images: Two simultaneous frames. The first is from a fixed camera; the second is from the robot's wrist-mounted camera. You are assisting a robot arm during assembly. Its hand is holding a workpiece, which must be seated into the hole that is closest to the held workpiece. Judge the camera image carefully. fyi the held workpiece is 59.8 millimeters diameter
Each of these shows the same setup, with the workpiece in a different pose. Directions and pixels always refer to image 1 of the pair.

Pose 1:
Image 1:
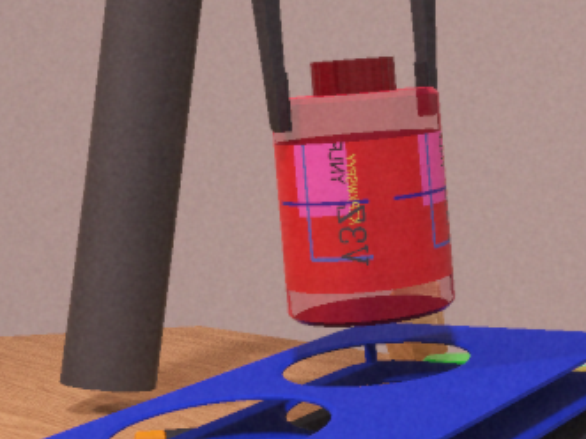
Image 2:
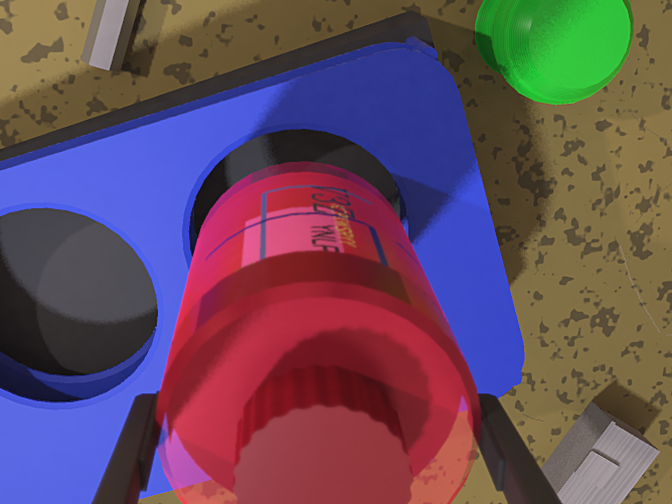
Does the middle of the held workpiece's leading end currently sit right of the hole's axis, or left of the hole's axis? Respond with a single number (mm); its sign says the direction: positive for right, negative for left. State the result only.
0.0

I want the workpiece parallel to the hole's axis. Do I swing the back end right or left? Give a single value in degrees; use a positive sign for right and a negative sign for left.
0
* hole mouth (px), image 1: [376, 360]

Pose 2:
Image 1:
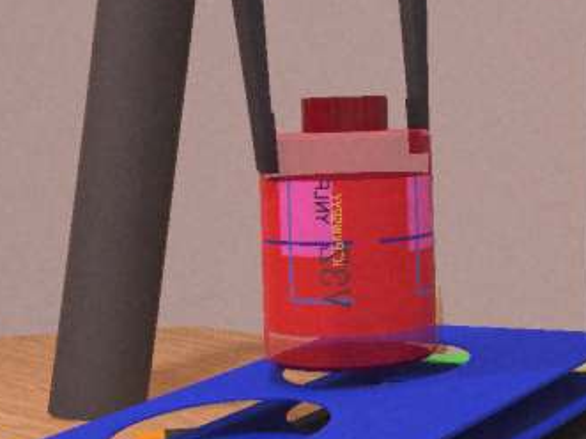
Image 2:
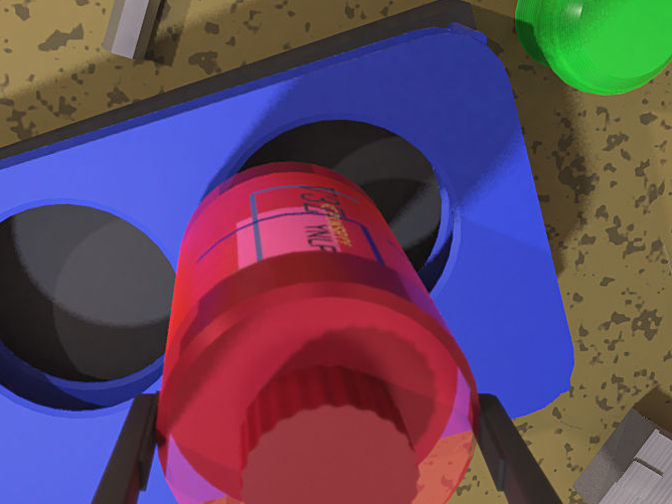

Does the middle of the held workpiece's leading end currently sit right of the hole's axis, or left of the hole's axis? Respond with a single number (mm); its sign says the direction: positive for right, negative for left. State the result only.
-8.6

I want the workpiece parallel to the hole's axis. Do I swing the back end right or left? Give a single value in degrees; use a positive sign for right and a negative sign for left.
-3
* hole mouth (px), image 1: [376, 360]

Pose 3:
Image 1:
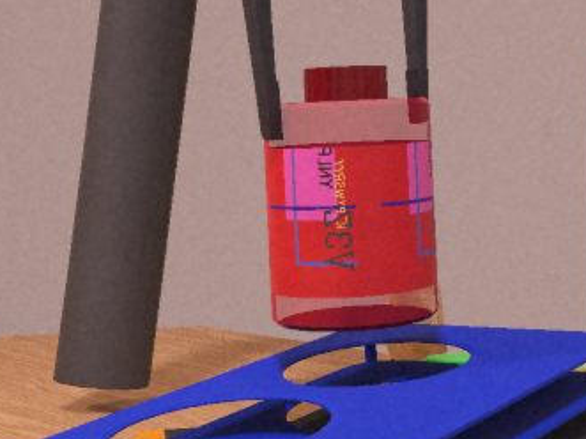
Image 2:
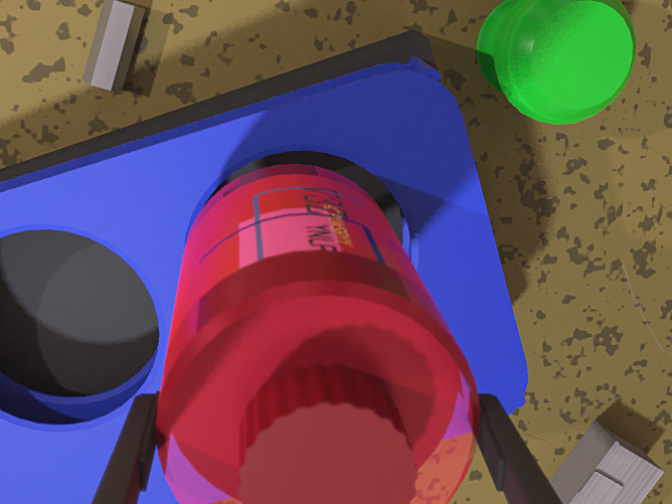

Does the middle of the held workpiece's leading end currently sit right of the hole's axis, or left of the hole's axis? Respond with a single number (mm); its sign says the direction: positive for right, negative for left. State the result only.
-6.0

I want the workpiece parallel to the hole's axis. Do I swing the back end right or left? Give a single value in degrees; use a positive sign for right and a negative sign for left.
-2
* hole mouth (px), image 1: [376, 360]

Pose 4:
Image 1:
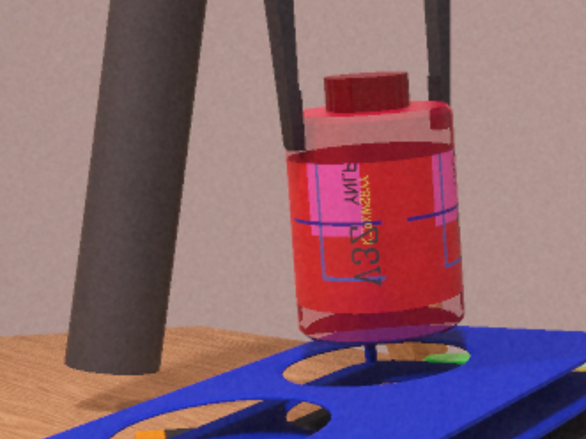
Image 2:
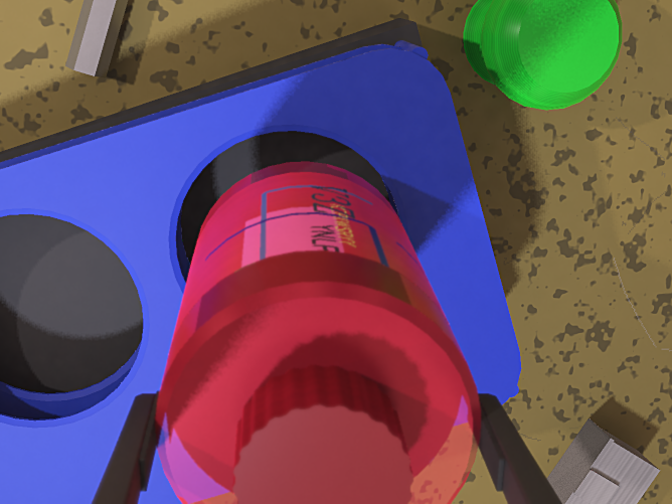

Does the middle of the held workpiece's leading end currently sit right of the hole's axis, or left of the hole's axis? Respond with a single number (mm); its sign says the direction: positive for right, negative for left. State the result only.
3.1

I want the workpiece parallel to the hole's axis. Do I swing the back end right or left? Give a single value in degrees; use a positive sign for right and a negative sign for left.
-1
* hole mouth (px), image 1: [376, 360]
